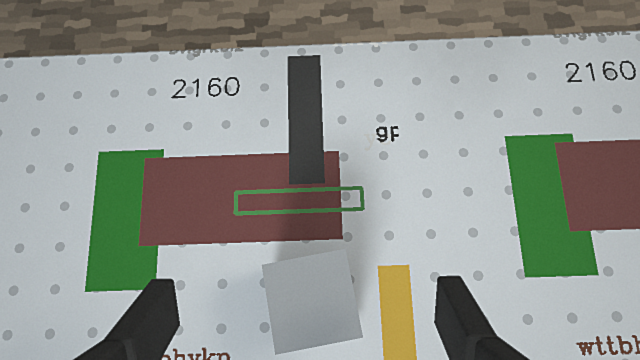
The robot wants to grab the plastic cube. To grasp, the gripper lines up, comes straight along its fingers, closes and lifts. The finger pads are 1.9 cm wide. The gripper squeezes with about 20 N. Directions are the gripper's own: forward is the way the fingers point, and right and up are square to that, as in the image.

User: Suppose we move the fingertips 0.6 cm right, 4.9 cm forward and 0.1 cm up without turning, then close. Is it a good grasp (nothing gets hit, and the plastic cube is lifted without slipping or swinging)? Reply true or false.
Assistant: false

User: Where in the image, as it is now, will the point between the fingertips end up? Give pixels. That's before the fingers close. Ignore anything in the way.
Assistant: (323, 243)

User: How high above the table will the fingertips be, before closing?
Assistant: 4.8 cm
